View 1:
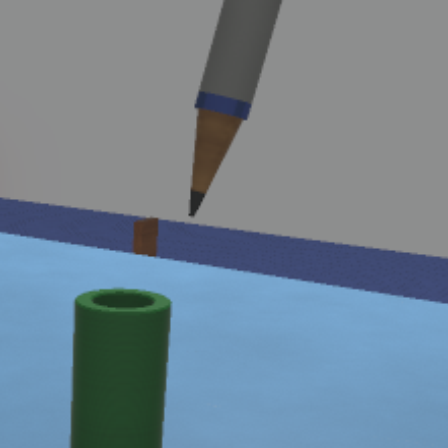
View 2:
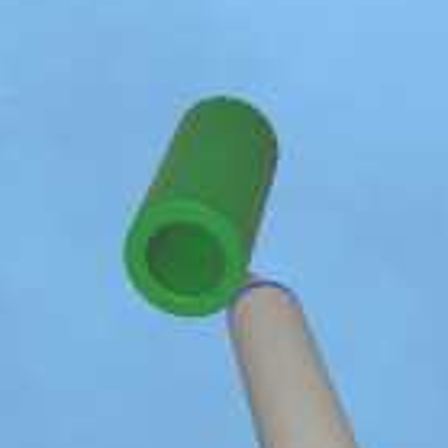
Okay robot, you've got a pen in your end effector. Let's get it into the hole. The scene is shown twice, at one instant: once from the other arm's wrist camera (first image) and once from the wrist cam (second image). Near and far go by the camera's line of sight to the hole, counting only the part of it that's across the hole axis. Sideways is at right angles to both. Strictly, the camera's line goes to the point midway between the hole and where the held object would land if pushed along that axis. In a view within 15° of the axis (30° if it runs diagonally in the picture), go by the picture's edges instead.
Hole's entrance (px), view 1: [123, 299]
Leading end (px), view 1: [191, 216]
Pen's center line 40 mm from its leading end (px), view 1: [249, 10]
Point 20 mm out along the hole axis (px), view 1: [127, 202]
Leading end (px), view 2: [250, 276]
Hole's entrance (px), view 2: [185, 262]
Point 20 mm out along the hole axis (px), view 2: [166, 312]
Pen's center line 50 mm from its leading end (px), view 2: [289, 390]
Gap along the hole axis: 17 mm
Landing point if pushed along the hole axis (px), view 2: [262, 235]
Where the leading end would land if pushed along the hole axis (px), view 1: [185, 296]
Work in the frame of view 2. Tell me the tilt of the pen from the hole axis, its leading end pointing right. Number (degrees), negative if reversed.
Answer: -9
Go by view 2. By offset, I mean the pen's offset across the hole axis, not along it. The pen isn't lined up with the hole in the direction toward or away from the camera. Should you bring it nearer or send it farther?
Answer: Farther
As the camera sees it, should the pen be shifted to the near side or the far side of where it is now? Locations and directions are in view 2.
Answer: the far side
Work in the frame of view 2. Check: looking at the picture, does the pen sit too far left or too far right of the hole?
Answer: Too far right
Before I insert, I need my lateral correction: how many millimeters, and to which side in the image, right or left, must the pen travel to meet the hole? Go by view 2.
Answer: 11 mm, left
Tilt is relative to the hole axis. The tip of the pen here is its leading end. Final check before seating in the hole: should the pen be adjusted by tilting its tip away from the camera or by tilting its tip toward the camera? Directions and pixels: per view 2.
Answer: It should be adjusted by tilting its tip 11° toward the camera.
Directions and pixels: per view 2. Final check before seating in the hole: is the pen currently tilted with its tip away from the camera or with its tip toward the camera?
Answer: It is tilted with its tip 11° away from the camera.
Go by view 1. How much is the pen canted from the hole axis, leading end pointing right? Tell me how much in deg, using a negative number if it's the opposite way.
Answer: -12
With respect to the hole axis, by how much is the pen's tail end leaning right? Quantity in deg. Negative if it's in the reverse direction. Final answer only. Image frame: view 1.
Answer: 12
